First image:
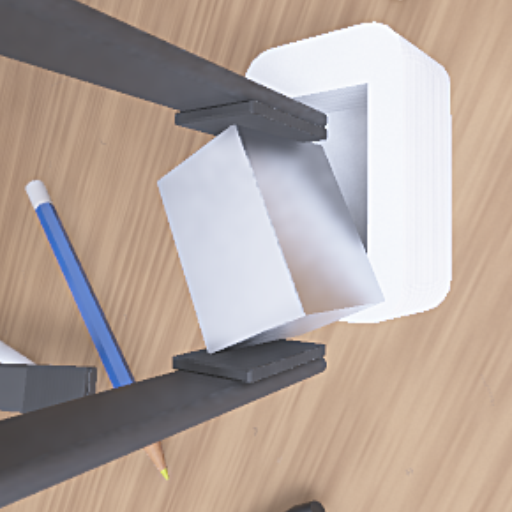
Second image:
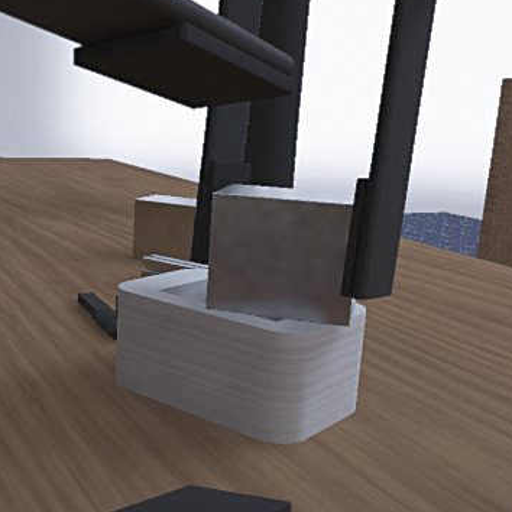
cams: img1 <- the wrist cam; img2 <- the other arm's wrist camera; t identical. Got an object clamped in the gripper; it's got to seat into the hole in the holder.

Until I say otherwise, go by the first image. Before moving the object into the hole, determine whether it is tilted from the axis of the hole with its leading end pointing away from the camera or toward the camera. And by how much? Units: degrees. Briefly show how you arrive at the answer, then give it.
If it were straight, the object would be seen about 32° from end-on
It's seen about 32° from end-on
Its rear end leans 32 - 32 = 0°
Answer: 0°
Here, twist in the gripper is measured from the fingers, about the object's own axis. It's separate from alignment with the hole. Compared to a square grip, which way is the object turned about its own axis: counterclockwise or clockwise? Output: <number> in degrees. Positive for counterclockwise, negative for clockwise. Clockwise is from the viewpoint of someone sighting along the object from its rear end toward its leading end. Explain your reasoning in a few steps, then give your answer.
Across its leading end, its midline runs from (284, 170) to (340, 319)
Square in the fingers, that would run from (311, 160) to (310, 323)
So it's rolled about 24° counterclockwise
Answer: 24
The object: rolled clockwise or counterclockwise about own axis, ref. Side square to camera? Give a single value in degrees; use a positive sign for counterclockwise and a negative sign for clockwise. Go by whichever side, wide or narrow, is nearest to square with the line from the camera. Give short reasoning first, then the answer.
Across its leading end, its midline runs from (284, 170) to (340, 319)
Square to the camera, that would run from (312, 160) to (310, 323)
So it's rolled about 25° counterclockwise
Answer: 25
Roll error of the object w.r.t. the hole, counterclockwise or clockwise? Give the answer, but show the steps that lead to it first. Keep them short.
Across its leading end, its midline runs from (284, 170) to (340, 319)
Matched to the hole, that would run from (311, 160) to (310, 323)
So it's rolled about 24° counterclockwise
Answer: Counterclockwise
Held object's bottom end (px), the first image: (311, 241)
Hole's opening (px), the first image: (313, 181)
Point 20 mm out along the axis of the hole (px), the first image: (262, 172)
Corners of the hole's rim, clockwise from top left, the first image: (267, 102), (367, 82), (367, 273), (265, 268)
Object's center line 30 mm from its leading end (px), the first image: (228, 240)
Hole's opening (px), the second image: (242, 297)
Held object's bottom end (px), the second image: (282, 307)
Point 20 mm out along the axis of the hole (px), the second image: (247, 229)
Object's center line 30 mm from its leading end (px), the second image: (291, 201)
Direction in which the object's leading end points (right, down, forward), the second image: [-0.05, 0.97, 0.23]
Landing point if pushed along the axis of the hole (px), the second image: (282, 307)
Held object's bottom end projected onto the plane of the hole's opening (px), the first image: (311, 241)
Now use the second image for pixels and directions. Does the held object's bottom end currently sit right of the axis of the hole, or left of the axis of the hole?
Right
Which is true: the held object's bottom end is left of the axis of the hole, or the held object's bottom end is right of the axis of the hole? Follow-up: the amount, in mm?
Right, 11.6 mm
